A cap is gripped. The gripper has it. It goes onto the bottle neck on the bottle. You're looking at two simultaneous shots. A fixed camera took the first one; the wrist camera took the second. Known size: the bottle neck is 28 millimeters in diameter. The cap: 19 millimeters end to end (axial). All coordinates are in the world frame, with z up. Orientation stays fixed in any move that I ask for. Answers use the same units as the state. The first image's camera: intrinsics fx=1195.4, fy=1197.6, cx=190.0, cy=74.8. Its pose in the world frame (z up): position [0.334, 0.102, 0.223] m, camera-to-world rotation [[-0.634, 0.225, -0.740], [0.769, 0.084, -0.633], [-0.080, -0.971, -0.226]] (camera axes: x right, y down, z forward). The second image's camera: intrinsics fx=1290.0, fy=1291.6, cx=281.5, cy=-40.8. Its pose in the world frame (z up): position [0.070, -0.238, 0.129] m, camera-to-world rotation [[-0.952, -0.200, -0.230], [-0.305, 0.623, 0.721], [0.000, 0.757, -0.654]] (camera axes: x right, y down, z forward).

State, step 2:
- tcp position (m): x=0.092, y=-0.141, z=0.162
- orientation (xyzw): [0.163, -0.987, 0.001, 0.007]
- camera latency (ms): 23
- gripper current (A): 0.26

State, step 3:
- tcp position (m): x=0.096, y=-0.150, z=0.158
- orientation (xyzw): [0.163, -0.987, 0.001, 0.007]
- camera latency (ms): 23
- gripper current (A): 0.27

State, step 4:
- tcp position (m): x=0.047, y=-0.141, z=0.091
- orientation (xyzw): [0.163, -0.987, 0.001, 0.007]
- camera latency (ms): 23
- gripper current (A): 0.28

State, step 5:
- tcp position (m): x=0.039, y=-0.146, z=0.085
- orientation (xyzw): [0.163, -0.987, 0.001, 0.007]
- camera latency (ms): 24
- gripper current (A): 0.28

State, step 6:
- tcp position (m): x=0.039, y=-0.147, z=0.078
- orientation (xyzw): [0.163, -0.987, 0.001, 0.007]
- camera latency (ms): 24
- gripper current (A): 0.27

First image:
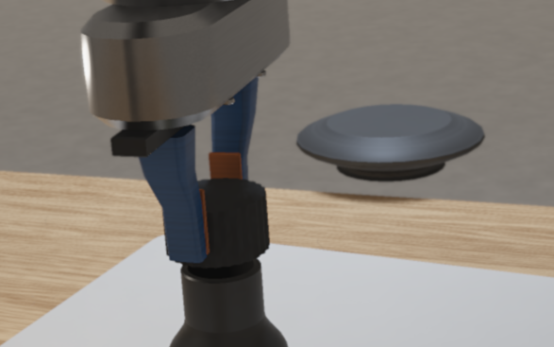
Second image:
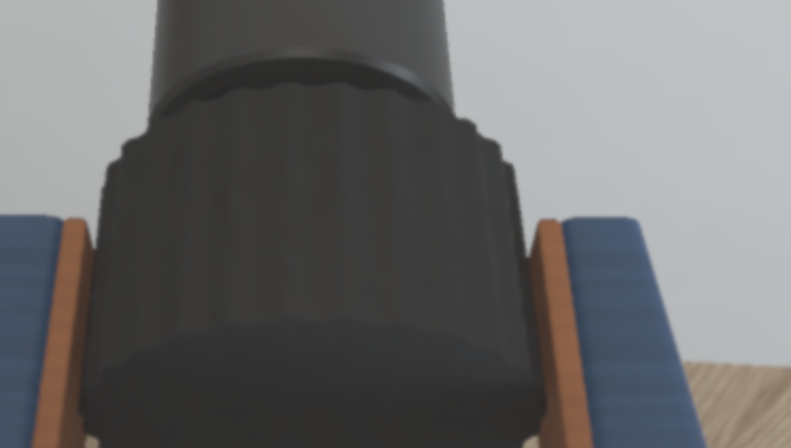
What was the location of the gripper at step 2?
x=0.092, y=-0.141, z=0.162
